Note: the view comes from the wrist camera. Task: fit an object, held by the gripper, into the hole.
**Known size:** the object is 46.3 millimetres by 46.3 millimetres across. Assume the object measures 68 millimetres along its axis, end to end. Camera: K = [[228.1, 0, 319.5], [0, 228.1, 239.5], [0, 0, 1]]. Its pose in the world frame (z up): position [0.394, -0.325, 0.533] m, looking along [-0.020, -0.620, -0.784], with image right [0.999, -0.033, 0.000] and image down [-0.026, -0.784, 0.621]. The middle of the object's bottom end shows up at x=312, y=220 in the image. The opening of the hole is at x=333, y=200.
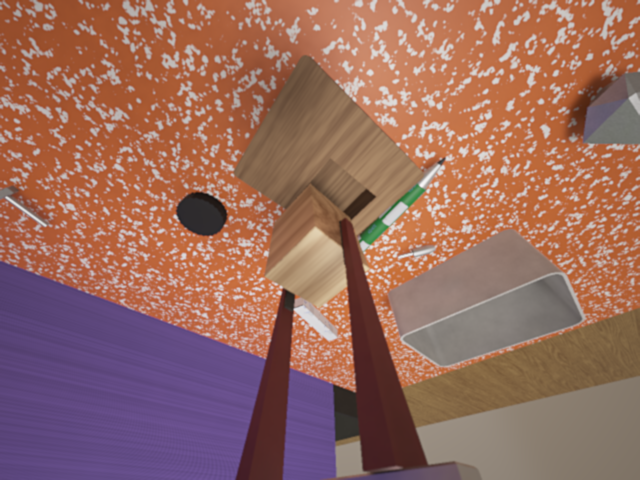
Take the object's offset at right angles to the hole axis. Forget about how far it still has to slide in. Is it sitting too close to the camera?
No
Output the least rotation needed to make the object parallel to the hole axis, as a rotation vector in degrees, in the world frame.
[5, -4, 0]
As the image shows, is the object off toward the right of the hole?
No
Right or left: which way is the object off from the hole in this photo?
It's off to the left.
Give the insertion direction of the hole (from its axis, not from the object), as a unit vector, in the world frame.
[0.00, 0.00, -1.00]
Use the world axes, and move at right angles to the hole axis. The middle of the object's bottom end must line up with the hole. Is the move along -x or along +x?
+x
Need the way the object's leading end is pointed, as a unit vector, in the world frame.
[-0.08, -0.09, -0.99]
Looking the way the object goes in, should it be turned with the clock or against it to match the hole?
Against it
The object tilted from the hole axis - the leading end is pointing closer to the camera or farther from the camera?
farther
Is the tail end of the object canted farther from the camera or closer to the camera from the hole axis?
closer
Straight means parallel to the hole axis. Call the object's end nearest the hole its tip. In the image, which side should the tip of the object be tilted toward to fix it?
Right
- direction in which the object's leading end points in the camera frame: [-0.07, -0.55, 0.83]
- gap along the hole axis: 6.2 mm
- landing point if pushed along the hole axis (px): x=312, y=216
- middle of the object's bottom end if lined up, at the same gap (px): x=333, y=204
